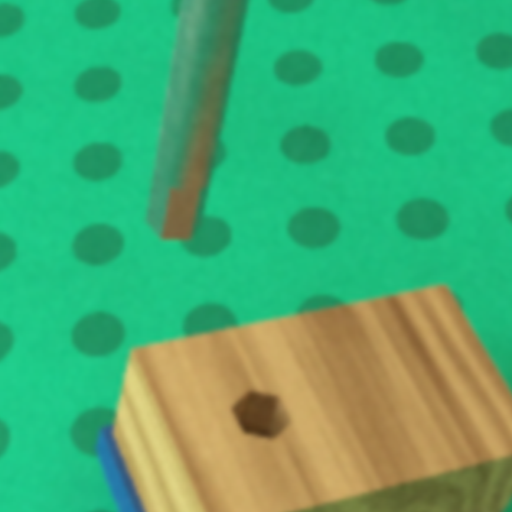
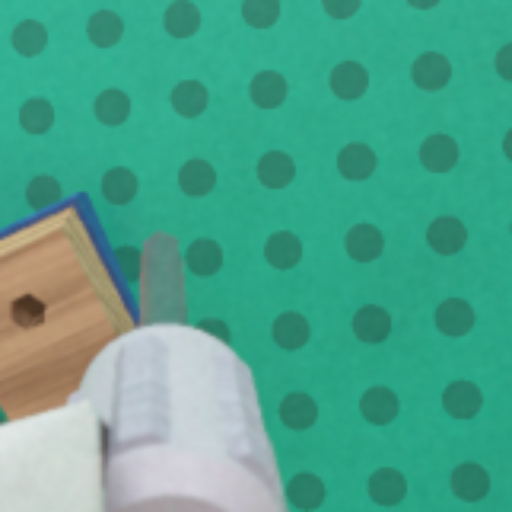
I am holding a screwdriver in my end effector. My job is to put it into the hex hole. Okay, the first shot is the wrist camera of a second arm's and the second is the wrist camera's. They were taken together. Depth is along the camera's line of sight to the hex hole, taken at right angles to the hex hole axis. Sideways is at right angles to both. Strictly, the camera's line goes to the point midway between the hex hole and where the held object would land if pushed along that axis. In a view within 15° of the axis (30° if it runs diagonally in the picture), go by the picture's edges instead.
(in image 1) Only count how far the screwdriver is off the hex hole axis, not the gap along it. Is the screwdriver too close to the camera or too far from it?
Too far
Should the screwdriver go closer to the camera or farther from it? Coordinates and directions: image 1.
Closer
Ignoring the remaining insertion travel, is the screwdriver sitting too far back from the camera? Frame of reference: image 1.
Yes.
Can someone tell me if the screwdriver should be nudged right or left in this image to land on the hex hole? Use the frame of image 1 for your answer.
It should be nudged right.
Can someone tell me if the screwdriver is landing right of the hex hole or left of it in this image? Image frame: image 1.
It's landing left of it.
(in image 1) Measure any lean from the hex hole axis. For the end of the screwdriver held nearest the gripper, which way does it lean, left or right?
left
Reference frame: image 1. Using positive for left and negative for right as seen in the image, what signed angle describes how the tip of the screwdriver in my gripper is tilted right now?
-2°
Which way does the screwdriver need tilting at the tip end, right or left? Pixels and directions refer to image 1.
Left
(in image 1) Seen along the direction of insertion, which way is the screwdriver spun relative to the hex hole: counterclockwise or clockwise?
It's spun counterclockwise.
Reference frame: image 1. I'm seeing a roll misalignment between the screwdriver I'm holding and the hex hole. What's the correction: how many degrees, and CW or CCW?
13° CW
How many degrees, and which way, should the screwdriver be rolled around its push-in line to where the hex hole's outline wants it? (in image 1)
13° clockwise.
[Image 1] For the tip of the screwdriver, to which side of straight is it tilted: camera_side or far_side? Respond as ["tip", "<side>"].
["tip", "camera_side"]
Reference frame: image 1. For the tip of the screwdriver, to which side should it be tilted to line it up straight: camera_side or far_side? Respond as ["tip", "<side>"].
["tip", "far_side"]
